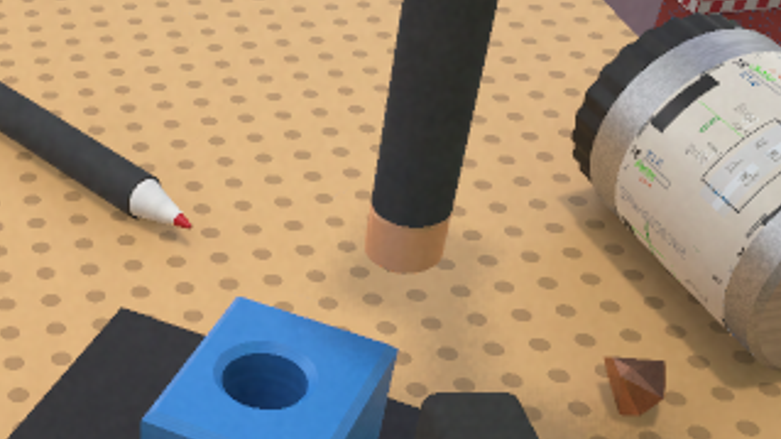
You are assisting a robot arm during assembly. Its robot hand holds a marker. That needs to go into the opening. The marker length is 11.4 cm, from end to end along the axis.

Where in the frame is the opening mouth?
[265, 374]
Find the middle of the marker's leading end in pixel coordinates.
[402, 252]
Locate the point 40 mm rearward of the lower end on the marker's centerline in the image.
[438, 61]
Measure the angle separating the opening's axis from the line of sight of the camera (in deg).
49 degrees
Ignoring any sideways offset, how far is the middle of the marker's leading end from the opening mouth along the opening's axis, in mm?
3 mm
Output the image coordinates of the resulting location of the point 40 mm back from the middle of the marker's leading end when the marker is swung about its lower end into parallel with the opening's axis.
[444, 54]
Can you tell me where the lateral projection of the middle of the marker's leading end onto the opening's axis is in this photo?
[267, 359]
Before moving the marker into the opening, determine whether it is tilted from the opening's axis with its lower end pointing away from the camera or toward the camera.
away
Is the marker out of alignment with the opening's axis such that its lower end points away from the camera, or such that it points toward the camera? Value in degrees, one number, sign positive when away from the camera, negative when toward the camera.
3
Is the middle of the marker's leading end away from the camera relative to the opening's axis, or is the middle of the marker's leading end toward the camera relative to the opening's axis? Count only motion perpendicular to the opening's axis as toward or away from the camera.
away
